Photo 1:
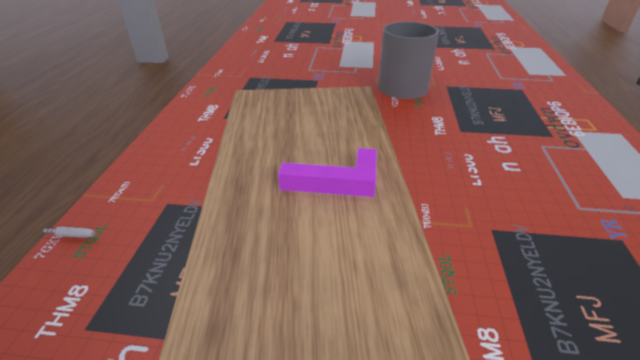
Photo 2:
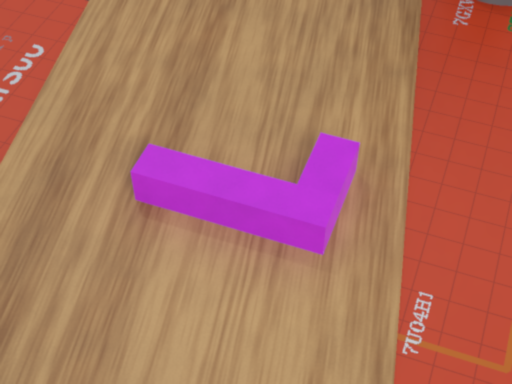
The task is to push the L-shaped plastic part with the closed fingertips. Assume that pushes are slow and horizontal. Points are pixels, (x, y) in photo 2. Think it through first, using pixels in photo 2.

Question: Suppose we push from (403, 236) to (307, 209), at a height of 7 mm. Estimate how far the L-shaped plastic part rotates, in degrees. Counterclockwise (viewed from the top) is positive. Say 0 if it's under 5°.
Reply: Center of mass: (260, 192)
The line of the push goes through the center of mass.
That leaves almost no lever to turn it.
Answer: 0
